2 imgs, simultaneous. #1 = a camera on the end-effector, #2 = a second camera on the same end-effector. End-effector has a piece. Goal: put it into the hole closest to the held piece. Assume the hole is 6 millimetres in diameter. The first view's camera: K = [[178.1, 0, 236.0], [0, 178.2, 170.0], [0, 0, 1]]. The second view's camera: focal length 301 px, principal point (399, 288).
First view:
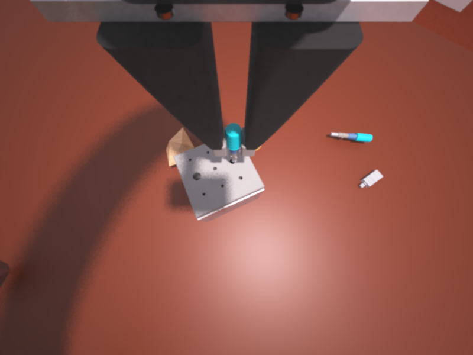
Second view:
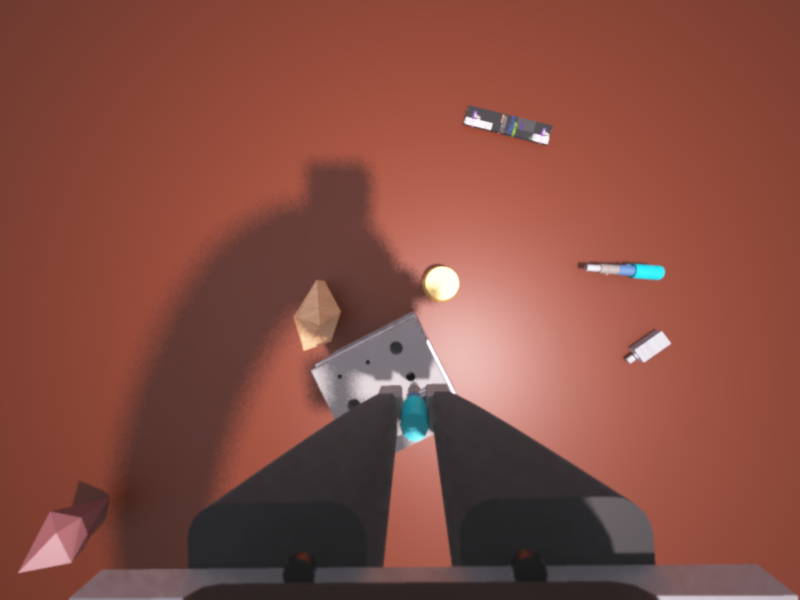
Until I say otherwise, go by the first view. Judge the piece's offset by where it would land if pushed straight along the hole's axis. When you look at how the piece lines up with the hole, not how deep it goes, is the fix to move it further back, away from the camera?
Yes
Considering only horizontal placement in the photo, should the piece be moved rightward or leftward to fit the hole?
It should be moved leftward.
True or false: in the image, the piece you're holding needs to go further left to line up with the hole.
True
